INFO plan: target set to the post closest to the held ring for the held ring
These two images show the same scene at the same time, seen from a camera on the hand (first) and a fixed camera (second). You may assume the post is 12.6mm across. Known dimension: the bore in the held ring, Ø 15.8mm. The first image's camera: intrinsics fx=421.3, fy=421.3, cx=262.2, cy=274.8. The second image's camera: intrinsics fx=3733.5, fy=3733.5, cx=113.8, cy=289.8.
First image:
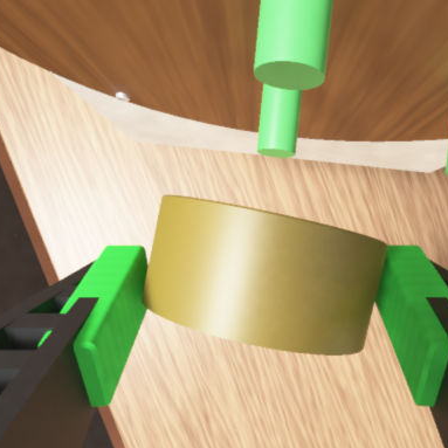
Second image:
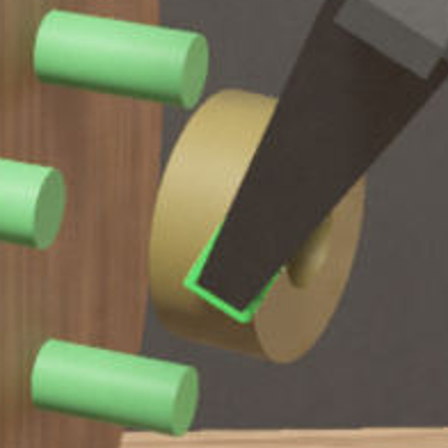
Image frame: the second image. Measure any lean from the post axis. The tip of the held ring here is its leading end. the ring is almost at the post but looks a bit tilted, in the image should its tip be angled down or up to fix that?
its tip should be angled down.
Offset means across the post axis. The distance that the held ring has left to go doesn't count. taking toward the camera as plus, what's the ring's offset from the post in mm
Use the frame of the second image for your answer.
+1.8 mm
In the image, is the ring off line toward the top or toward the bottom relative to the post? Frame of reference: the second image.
Toward the top
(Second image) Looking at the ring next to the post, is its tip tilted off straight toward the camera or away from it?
Its tip is tilted off away from the camera.
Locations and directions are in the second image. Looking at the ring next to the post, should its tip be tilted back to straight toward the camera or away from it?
Its tip should be tilted back toward the camera.
